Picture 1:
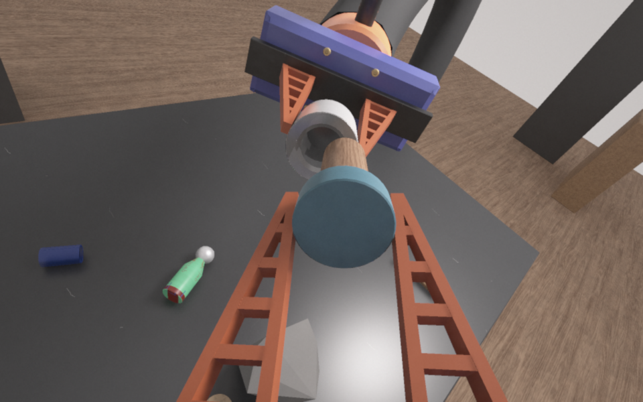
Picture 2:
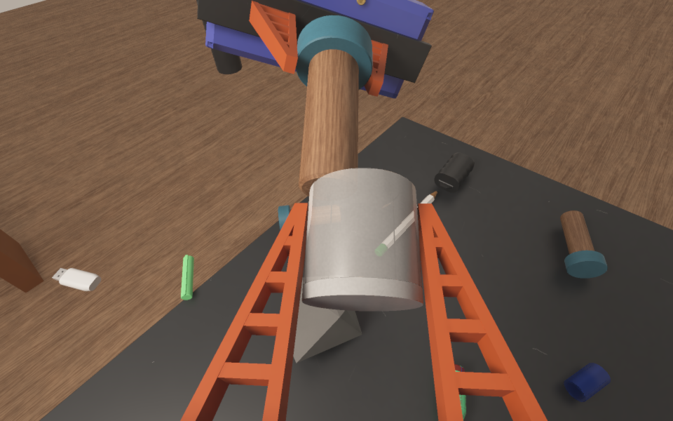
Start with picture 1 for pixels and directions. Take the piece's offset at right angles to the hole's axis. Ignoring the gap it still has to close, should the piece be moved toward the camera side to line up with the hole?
Yes

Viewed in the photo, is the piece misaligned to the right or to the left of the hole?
Right
